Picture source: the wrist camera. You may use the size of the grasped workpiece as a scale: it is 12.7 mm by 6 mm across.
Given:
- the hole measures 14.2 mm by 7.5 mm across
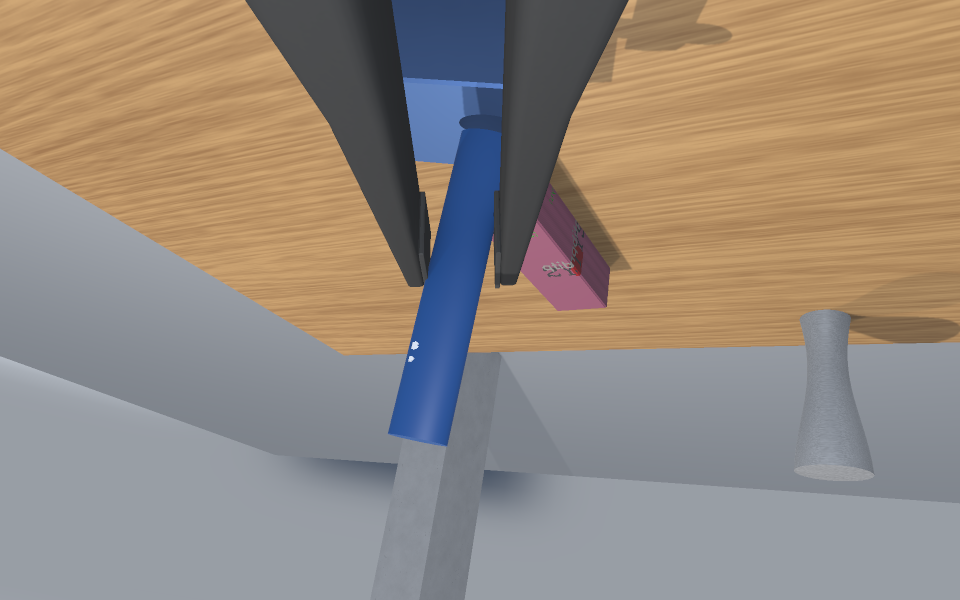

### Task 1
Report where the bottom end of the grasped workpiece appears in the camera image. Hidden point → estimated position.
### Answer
(487, 136)

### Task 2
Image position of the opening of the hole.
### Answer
(487, 125)

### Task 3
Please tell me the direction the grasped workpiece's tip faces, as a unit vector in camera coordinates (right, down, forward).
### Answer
[0.20, -0.93, 0.31]

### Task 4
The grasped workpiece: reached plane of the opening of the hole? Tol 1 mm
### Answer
No

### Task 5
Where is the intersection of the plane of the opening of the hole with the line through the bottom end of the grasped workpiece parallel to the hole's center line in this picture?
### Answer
(489, 123)

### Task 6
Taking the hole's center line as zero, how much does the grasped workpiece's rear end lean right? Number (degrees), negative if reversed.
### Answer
-2

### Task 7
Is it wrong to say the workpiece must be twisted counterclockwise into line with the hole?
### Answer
No

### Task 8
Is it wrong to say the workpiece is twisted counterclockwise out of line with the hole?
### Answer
Yes

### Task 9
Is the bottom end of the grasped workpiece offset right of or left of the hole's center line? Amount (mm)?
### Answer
0.4 mm right

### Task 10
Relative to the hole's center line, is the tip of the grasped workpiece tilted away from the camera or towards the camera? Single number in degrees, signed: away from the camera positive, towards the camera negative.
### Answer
-6

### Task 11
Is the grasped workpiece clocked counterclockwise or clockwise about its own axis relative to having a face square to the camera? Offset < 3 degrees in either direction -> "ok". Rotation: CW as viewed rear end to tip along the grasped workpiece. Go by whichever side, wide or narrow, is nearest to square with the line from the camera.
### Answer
Counterclockwise

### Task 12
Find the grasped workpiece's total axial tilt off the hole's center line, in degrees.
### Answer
6
